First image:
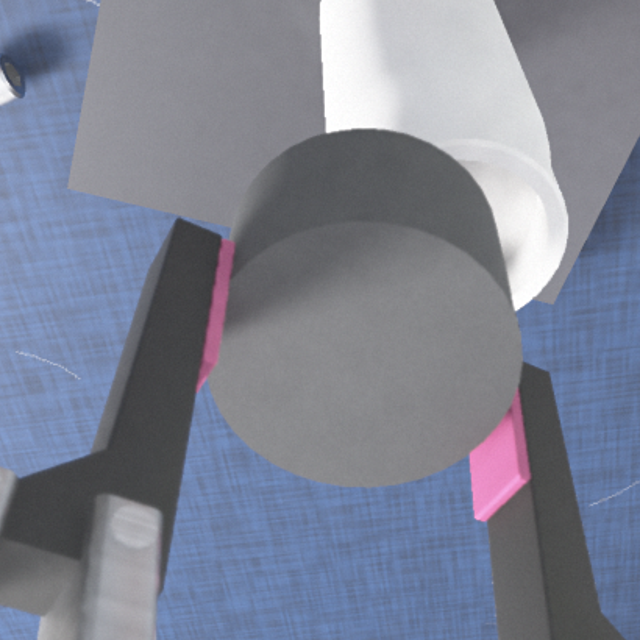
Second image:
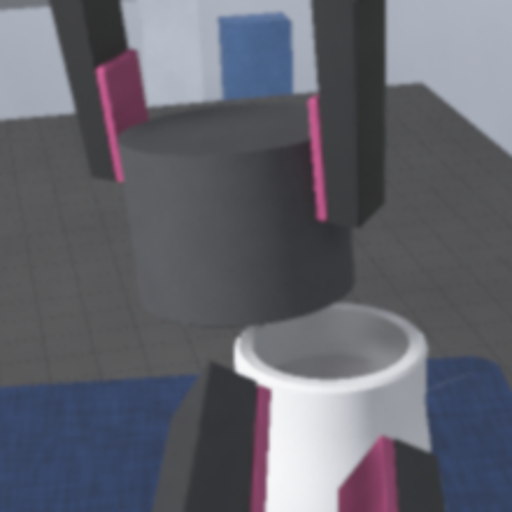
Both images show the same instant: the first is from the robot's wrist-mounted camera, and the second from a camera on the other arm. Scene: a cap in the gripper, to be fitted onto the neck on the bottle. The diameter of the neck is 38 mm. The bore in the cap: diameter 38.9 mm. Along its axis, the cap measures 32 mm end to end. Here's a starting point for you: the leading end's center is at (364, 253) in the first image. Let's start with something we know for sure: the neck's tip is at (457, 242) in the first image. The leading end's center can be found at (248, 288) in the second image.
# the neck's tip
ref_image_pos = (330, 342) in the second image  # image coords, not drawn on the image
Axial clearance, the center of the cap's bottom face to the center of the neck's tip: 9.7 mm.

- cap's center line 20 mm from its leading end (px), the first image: (363, 319)
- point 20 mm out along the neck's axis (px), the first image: (472, 312)
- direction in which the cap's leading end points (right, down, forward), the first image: [0.00, -0.53, 0.85]
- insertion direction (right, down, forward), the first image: [-0.06, -0.60, 0.80]
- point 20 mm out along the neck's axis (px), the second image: (329, 248)
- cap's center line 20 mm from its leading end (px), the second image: (238, 188)
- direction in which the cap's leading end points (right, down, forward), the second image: [0.07, 0.89, 0.44]
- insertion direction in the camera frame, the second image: [0.01, 0.85, 0.52]
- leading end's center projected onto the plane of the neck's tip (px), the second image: (250, 332)
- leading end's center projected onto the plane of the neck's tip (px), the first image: (361, 221)

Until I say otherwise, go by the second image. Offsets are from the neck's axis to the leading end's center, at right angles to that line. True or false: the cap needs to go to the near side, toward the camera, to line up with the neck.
True

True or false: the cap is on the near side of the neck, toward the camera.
False

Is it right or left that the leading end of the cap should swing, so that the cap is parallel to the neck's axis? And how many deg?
3 degrees left

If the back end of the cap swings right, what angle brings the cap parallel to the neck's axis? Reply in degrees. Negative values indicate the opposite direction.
3

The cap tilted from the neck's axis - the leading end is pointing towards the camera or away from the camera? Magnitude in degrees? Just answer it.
5 degrees towards

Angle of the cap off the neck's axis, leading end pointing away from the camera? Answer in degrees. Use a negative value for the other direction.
-5
